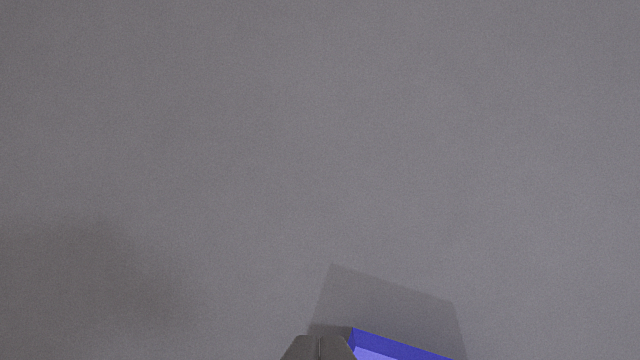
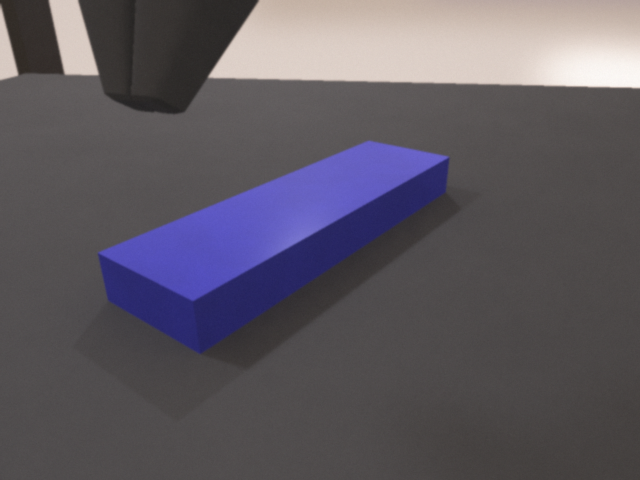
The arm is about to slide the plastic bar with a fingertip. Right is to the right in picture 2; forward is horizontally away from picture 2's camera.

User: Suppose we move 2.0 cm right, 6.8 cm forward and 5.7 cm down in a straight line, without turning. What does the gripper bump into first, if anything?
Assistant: The plastic bar
